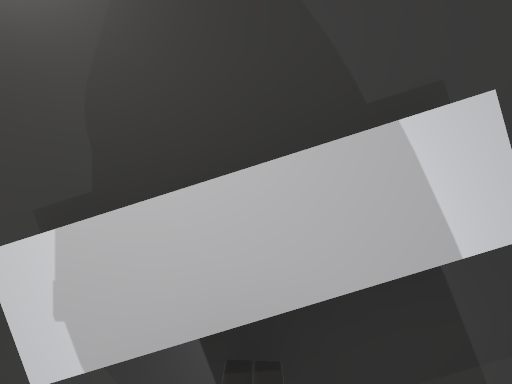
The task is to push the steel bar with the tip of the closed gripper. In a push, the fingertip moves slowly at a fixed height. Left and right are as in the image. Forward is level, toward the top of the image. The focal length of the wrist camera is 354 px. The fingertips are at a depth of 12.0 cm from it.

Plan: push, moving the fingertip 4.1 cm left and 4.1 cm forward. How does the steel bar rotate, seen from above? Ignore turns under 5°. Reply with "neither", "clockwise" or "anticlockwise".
clockwise

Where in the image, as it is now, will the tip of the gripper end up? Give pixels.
(129, 255)

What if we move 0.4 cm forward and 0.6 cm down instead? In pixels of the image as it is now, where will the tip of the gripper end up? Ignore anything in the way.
(253, 355)

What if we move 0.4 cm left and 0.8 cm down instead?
(241, 362)
